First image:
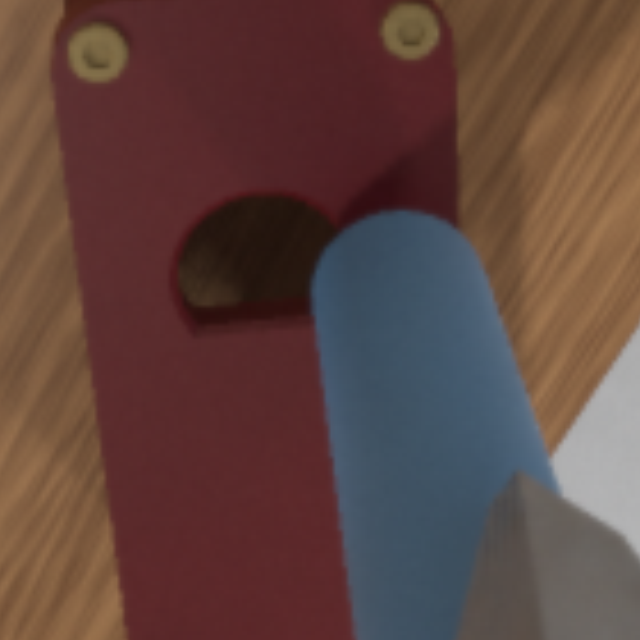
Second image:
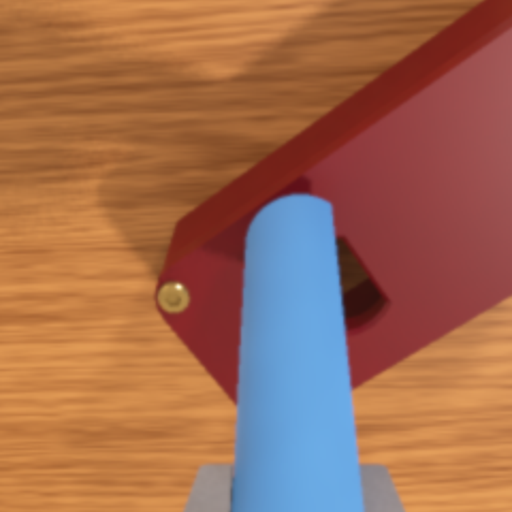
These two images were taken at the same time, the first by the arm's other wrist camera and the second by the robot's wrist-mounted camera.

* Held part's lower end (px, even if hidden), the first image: x=398, y=289
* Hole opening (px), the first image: x=265, y=277
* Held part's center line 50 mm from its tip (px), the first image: x=445, y=490
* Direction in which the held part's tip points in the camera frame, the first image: [-0.15, -0.45, 0.88]
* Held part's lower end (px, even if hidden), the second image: x=299, y=243
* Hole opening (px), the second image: x=340, y=287
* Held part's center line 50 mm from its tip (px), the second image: x=304, y=381
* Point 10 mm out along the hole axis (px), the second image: x=341, y=308
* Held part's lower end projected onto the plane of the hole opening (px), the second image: x=299, y=230
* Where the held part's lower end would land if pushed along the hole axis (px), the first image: x=389, y=266
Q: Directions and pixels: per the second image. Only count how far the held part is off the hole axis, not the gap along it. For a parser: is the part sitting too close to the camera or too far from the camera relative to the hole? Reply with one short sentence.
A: It is too close to the camera.
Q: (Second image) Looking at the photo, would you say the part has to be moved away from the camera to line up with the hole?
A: Yes
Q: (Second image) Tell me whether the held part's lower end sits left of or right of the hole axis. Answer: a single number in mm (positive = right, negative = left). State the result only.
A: -8.1
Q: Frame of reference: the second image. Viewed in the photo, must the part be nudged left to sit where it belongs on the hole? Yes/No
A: No
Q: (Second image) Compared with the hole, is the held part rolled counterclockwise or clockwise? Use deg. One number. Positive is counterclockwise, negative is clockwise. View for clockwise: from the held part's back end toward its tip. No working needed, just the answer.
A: -36
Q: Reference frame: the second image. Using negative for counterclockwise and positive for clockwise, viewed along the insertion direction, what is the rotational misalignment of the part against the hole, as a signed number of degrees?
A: +36°
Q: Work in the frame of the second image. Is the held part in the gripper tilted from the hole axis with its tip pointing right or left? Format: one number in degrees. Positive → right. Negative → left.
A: -1
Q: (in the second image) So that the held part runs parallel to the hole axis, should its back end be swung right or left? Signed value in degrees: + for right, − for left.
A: -1
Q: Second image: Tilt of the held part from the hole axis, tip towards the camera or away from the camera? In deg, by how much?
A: Towards, 4°
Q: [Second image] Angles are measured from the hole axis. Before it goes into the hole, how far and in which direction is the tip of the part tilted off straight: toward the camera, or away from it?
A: 4° toward the camera
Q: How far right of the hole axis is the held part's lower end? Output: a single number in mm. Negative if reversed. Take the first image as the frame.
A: 14.9
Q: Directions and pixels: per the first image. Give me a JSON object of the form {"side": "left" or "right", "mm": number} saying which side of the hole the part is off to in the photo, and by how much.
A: {"side": "right", "mm": 14.9}
